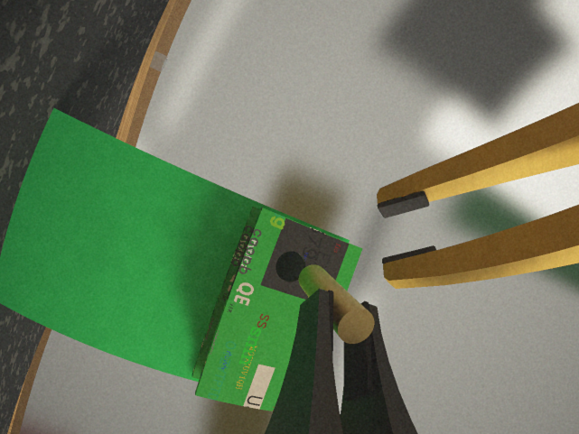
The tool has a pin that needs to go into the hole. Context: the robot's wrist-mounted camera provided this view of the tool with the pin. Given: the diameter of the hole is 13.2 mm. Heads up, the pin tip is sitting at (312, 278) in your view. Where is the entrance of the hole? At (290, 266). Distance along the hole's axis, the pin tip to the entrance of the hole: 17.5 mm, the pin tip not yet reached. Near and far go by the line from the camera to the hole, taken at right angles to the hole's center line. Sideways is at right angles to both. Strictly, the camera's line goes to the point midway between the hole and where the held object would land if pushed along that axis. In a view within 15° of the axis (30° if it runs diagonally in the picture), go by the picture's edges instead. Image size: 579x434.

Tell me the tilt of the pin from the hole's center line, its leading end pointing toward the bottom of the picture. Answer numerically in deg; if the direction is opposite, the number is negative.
-9

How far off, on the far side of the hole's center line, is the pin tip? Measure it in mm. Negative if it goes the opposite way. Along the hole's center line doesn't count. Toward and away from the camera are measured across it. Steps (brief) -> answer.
Leading end at (312, 278), hole at (290, 266)
Gap along the axis ≈ 17.5 mm
Pushed straight in, it lands at (297, 269)
Its miss has a component of 7.0 px further from the camera
Scale that way ≈ 2.21 px/mm
Offset = 7.0 / 2.21 = 3.2 mm
=> 3.2
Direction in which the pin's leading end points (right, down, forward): [-0.35, -0.09, 0.93]
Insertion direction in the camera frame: [-0.44, 0.02, 0.90]
